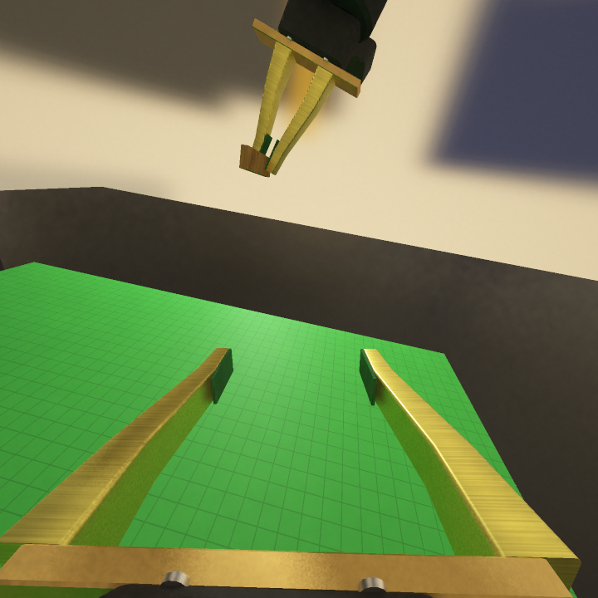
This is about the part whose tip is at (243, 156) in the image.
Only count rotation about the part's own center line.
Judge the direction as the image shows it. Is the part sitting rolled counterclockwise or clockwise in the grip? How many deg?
19° counterclockwise
